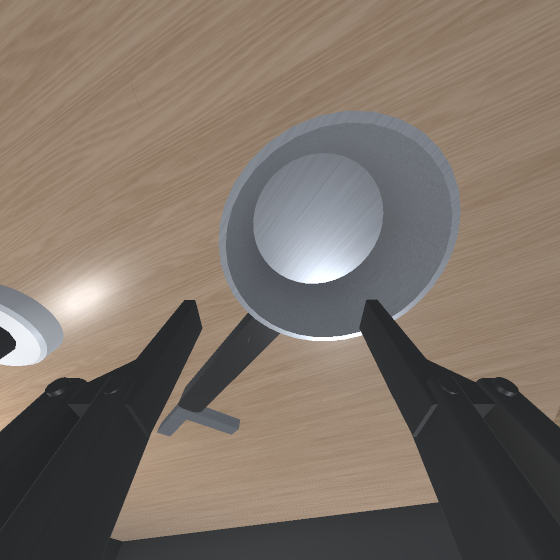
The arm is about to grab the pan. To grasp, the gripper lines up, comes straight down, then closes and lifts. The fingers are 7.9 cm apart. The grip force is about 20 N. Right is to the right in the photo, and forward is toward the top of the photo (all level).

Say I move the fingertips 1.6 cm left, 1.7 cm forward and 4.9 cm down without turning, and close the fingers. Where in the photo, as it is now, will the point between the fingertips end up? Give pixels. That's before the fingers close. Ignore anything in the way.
(255, 246)

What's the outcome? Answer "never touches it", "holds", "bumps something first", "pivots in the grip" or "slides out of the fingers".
holds

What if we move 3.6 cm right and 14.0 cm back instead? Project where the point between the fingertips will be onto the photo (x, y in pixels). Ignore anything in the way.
(324, 448)

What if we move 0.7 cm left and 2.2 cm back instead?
(267, 347)

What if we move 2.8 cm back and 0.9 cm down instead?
(280, 341)

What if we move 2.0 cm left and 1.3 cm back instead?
(242, 334)
